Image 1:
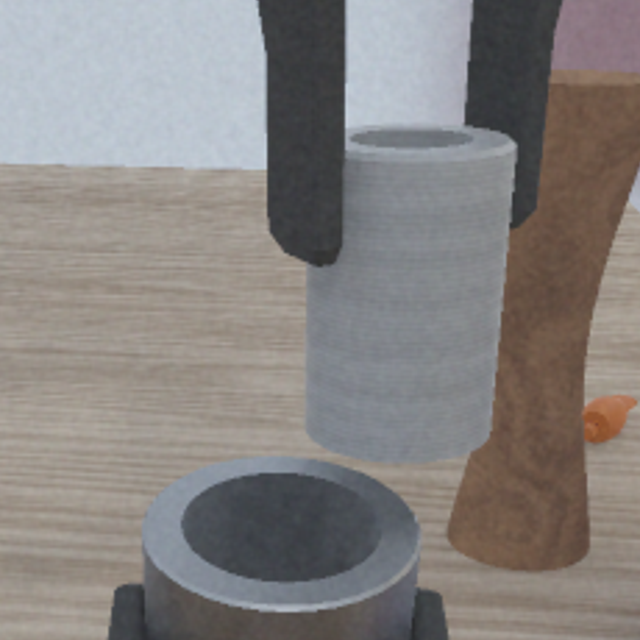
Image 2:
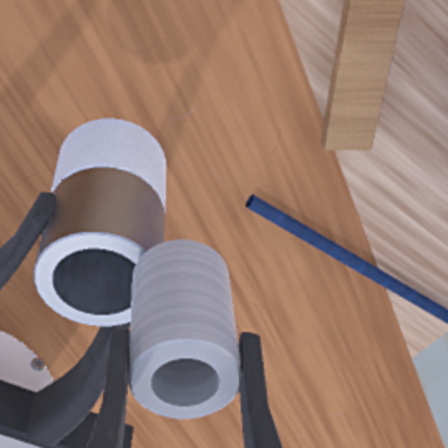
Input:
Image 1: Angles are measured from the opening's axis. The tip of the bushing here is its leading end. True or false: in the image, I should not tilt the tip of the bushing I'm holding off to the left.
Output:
False
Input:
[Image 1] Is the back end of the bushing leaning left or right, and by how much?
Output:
Left, 2°
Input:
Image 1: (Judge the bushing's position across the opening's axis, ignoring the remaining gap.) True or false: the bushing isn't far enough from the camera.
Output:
False
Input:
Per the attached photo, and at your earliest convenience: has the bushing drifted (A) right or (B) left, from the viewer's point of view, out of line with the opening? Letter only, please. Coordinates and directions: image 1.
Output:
A
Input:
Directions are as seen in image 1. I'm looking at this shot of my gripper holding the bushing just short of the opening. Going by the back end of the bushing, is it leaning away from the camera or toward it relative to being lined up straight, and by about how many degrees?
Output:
Away from the camera, 6°
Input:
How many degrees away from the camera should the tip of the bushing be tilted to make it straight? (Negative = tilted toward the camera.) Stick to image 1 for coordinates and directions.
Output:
6°
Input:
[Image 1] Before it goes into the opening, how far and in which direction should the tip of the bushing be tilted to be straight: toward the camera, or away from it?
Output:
6° away from the camera
